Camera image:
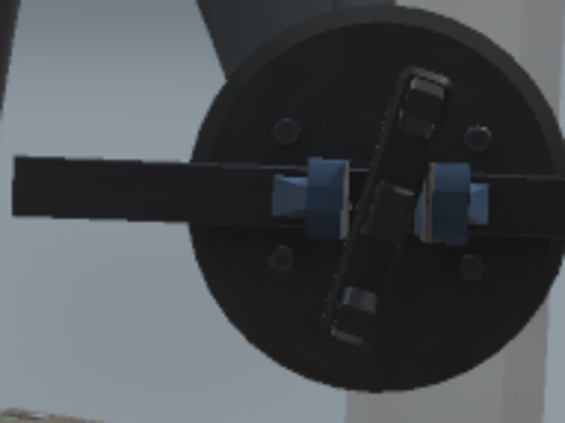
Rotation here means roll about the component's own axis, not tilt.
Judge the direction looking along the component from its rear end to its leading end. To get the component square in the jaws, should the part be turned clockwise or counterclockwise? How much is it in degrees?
clockwise, 15°
